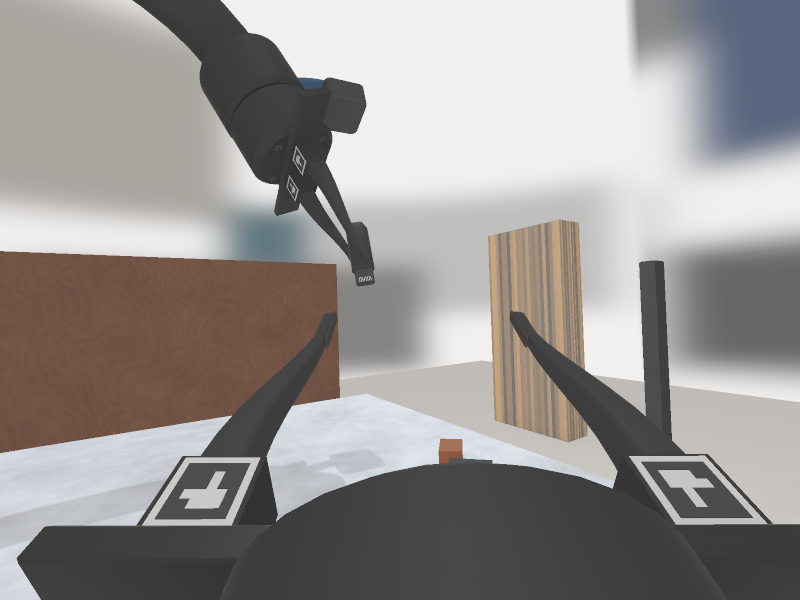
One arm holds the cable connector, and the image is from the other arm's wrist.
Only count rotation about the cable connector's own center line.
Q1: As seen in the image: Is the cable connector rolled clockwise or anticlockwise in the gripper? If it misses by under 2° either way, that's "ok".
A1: anticlockwise
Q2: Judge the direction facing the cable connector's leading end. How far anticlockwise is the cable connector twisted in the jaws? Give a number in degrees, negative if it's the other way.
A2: 18
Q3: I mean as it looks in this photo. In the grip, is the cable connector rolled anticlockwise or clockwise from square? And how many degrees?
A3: 18° anticlockwise
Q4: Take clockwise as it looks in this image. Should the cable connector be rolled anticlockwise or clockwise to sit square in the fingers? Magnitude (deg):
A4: 18° clockwise
